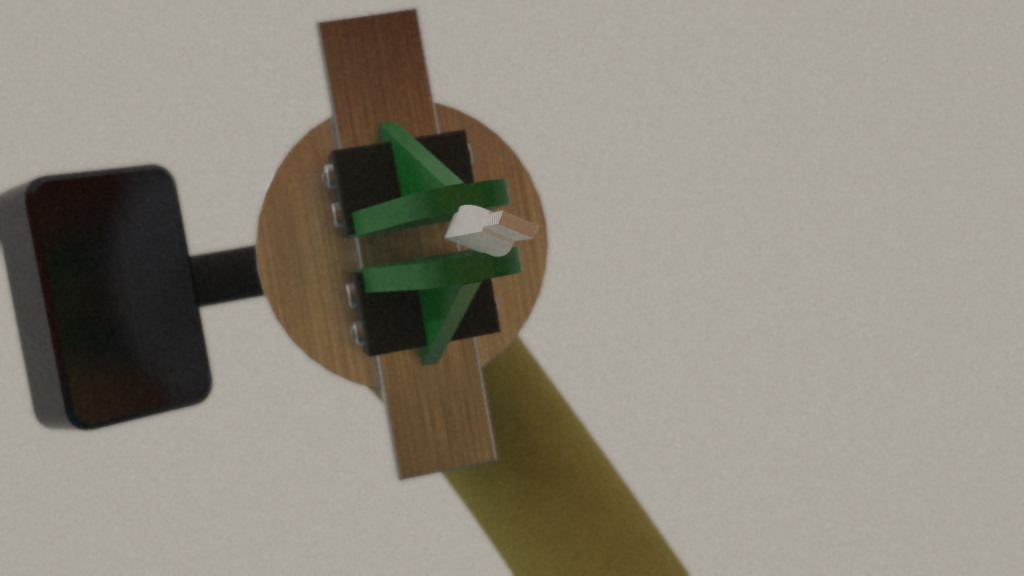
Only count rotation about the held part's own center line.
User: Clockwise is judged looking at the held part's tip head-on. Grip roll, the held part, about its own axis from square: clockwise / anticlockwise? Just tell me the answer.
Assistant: clockwise

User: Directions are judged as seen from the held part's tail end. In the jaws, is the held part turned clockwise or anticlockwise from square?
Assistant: anticlockwise

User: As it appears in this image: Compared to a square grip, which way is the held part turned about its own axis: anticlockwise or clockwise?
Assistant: clockwise

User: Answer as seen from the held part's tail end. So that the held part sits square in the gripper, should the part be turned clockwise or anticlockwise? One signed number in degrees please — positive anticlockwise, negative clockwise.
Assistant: -32
